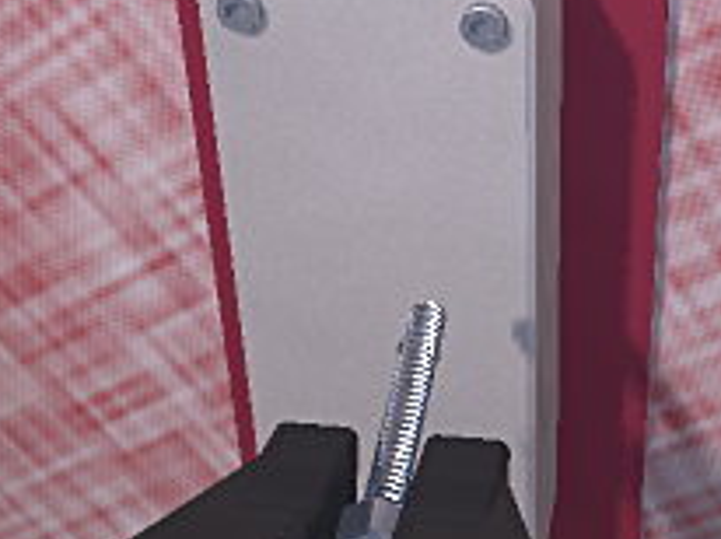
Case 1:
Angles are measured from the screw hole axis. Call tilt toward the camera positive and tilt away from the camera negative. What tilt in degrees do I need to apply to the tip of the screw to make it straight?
-3°
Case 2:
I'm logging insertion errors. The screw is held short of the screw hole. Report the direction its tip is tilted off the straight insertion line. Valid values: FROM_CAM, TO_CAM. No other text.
TO_CAM
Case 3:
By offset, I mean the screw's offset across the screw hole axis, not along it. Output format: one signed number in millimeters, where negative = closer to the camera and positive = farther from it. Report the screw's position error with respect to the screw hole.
-22
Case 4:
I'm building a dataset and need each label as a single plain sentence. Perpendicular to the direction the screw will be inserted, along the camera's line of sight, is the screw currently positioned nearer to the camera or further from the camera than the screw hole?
It is positioned nearer to the camera.
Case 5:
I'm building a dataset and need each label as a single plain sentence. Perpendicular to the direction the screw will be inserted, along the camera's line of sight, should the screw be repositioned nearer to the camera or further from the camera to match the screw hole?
It should be repositioned further from the camera.
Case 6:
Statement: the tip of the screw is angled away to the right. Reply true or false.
false
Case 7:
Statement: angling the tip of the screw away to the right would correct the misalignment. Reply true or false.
true
